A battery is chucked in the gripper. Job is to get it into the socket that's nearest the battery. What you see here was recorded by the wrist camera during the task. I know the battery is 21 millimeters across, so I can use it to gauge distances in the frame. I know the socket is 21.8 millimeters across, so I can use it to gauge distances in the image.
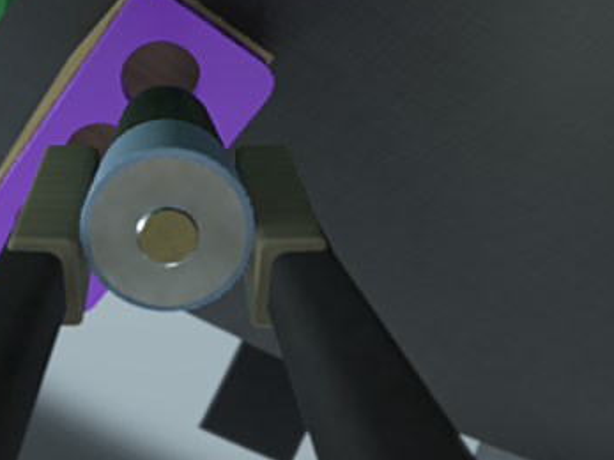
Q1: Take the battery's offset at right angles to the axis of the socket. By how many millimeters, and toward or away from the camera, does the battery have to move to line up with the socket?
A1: 1 mm toward the camera.
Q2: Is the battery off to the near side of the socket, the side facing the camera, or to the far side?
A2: far
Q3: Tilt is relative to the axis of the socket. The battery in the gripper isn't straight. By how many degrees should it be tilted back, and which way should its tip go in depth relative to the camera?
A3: 13°, tip toward the camera
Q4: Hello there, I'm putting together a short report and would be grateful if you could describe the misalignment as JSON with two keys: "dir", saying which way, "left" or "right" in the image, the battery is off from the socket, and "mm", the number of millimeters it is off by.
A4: {"dir": "right", "mm": 1}
